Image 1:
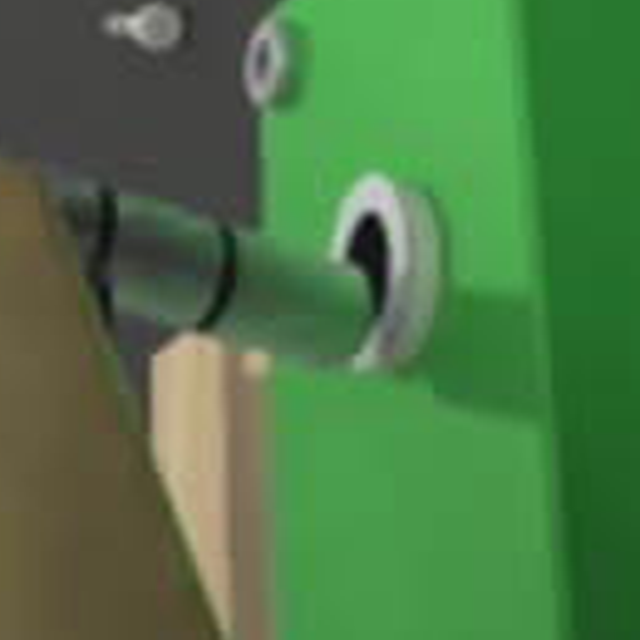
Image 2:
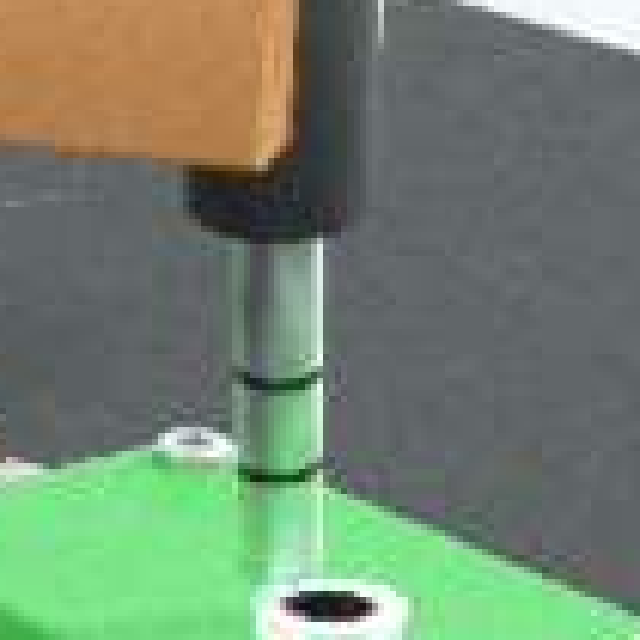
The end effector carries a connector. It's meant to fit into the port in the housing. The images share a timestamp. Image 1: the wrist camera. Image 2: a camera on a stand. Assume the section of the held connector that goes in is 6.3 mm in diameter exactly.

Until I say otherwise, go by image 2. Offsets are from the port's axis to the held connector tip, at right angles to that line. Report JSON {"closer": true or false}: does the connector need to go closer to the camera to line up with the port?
{"closer": true}
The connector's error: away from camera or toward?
Away from the camera.
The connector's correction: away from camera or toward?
Toward the camera.
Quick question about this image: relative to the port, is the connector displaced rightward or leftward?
It's displaced leftward.
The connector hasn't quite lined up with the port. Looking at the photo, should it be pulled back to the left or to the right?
It should be pulled back to the right.
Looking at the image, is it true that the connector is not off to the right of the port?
Yes
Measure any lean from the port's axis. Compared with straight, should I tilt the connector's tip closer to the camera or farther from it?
Closer to the camera.
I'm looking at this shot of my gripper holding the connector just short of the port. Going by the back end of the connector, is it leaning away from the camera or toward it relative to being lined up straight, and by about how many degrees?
Toward the camera, 9.9°
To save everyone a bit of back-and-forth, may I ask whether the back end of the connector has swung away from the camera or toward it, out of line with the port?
Toward
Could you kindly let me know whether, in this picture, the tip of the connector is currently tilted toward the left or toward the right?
The tip is tilted toward the right.
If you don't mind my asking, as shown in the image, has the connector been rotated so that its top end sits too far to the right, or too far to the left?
Its top end sits 2.3° too far to the left.
